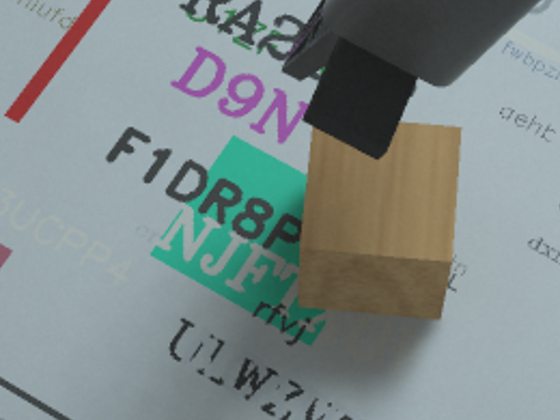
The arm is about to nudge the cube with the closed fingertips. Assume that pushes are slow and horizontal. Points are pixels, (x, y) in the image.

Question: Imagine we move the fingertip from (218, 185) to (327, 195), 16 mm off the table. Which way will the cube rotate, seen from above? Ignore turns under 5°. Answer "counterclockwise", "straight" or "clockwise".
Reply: clockwise
